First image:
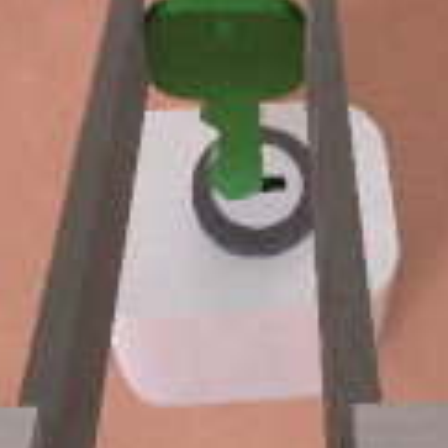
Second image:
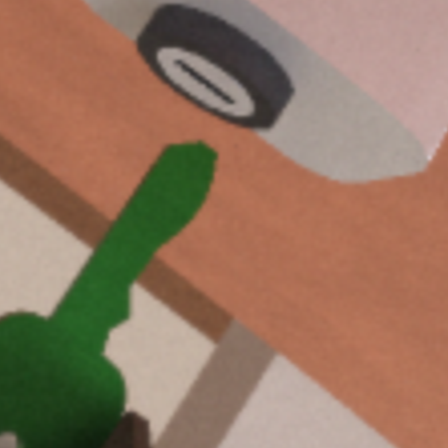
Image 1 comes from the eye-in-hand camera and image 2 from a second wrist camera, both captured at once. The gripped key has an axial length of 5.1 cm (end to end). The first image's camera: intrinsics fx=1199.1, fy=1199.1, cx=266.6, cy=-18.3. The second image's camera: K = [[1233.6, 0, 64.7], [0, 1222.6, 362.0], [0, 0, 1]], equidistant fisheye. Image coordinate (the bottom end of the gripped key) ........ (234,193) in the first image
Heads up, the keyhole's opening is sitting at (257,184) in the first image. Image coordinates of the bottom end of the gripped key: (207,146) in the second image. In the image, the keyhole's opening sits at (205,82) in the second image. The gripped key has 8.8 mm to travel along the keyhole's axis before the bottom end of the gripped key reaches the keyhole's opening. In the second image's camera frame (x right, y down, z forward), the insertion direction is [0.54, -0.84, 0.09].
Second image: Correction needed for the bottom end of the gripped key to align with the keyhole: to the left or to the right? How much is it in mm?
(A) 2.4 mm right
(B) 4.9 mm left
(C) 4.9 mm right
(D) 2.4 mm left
B
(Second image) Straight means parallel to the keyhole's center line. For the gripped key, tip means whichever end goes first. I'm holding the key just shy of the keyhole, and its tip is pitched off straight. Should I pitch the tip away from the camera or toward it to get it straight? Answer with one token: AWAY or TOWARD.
AWAY
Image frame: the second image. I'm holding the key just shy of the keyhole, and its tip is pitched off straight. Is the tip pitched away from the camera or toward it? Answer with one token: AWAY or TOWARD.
TOWARD
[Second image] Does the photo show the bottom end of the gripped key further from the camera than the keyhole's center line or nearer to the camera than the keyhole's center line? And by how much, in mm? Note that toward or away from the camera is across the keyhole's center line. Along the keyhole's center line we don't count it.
nearer, 4.2 mm
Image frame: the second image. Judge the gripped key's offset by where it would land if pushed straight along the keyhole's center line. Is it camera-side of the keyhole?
Yes.
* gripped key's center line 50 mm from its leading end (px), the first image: (223,3)
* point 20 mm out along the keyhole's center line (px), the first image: (255,130)
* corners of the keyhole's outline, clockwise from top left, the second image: (173,62), (180,58), (237,101), (229,104)
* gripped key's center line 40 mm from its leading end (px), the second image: (32,404)
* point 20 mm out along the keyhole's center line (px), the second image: (125,202)
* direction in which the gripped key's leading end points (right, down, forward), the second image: [0.56, -0.83, 0.02]
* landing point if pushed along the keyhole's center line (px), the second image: (242,93)
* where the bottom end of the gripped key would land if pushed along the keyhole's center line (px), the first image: (235,215)
